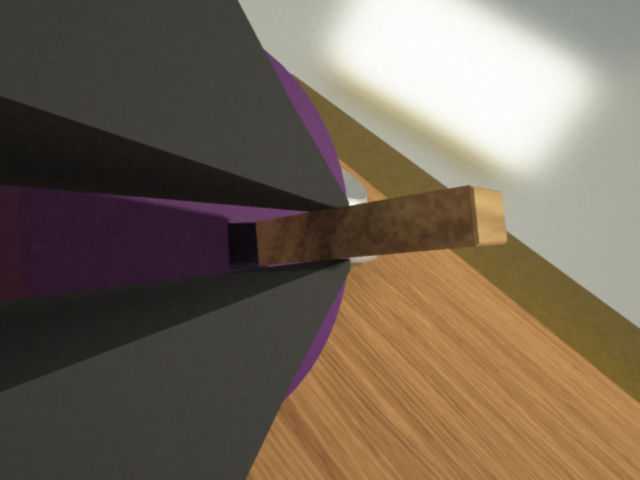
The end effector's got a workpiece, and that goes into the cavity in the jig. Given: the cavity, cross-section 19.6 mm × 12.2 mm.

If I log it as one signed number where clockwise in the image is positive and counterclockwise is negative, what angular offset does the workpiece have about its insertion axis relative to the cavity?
2°
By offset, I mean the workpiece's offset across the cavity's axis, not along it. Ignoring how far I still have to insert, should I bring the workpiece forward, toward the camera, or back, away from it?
I should bring it forward.
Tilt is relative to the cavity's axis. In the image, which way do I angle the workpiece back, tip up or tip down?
Tip up
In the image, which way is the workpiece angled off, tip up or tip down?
Tip down
